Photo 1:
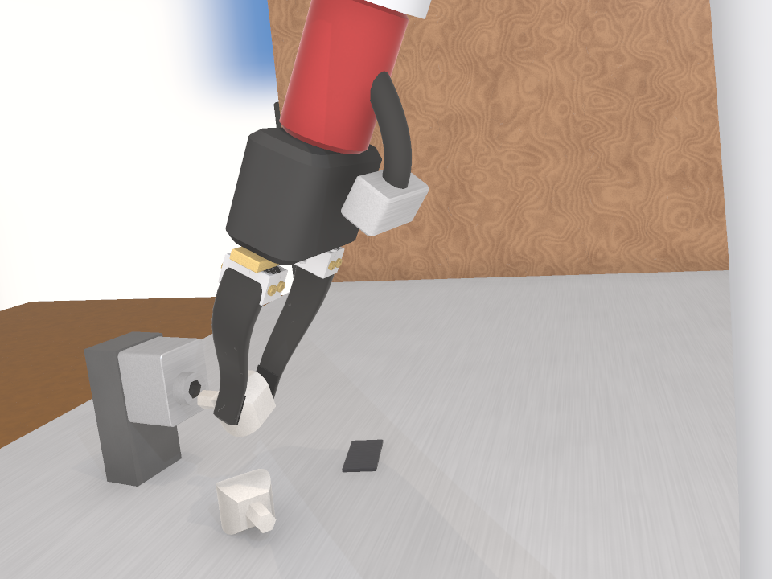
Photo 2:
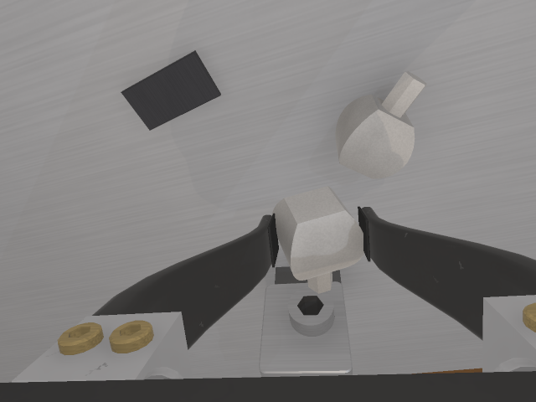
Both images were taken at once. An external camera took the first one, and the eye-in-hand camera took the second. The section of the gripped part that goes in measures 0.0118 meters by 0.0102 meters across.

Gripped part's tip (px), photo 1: (202, 399)
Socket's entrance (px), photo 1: (194, 389)
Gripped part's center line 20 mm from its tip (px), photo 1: (228, 401)
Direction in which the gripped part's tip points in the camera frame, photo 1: [-0.91, -0.01, 0.42]
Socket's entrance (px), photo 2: (310, 305)
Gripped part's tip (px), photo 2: (320, 284)
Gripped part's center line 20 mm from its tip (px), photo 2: (317, 253)
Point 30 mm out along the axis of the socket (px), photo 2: (305, 261)
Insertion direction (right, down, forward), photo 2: [0.15, 0.79, 0.60]
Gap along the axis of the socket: 10 mm
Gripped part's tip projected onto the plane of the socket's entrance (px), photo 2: (321, 297)
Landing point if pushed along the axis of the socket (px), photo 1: (190, 398)
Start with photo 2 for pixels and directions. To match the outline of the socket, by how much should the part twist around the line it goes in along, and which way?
Clockwise, 18°.
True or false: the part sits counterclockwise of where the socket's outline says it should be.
True.
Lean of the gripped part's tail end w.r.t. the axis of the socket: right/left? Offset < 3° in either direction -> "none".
none
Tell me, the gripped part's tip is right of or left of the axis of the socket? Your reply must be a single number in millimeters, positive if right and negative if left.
6
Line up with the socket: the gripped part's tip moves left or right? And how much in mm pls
6 mm left
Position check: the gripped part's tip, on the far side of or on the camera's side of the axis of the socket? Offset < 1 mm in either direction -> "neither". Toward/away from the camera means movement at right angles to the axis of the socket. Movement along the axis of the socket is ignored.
Far side
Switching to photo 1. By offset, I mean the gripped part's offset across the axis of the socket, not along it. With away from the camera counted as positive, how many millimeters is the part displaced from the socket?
-3 mm
